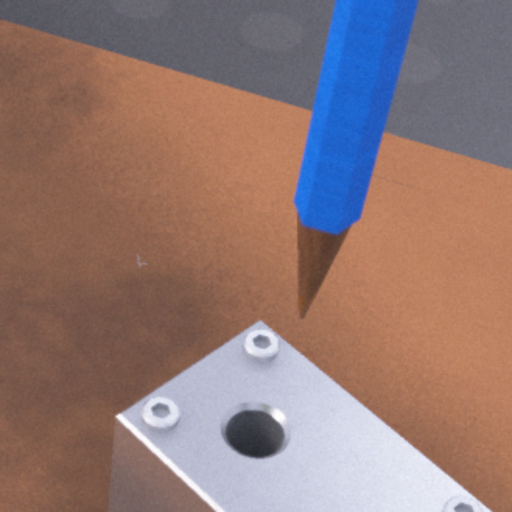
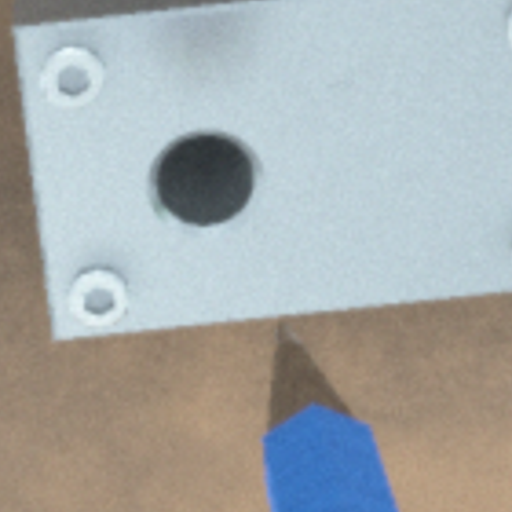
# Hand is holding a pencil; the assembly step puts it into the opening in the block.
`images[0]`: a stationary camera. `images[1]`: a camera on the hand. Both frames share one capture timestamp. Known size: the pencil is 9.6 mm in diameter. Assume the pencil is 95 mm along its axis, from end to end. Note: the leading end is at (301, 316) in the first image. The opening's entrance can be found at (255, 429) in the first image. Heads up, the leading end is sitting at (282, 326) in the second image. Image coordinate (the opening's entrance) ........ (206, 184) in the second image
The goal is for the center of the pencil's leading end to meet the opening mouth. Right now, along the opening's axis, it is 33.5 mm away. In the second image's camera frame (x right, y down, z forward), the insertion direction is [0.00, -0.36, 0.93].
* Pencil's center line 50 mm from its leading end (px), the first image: (365, 49)
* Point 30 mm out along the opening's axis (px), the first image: (280, 315)
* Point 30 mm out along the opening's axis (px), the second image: (234, 311)
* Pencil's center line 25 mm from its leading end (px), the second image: (322, 475)
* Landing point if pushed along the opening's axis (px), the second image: (243, 182)
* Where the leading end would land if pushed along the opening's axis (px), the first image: (270, 444)
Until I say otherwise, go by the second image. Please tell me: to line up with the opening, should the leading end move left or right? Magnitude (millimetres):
Left, 3.9 mm
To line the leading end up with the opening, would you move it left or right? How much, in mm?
Left, 3.9 mm
